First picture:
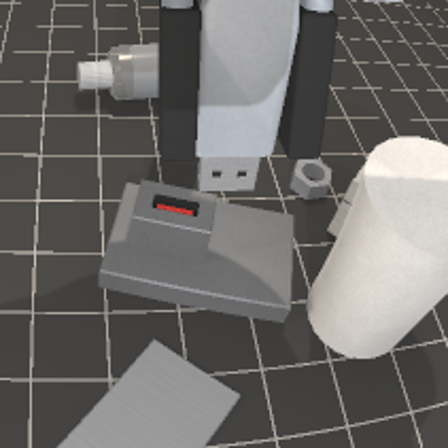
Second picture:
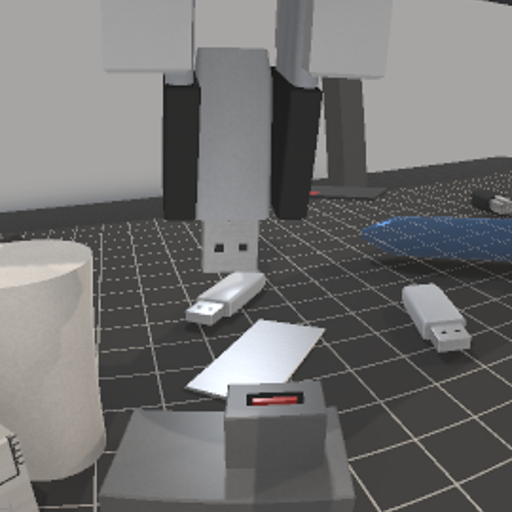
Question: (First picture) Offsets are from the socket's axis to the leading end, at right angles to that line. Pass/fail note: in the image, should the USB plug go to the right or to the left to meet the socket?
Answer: To the left

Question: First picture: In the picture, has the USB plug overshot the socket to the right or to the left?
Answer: It has overshot to the right.

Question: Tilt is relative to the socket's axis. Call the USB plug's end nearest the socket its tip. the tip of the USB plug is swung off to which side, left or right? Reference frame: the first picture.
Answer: right

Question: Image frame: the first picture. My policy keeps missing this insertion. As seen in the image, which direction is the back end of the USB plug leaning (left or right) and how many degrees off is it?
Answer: Left, 5 degrees

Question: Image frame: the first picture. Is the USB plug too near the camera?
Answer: Yes

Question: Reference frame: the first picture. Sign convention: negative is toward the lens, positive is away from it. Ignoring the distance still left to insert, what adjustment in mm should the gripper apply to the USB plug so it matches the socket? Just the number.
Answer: 12.7

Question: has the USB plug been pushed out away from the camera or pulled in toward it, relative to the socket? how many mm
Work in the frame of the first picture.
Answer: pulled in toward the camera, 12.7 mm

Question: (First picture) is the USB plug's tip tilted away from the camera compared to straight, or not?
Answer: yes

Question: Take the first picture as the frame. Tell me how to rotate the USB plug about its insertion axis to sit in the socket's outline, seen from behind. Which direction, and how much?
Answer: Clockwise, 11 degrees

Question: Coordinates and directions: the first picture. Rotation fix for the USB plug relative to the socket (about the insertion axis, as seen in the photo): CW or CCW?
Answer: CW
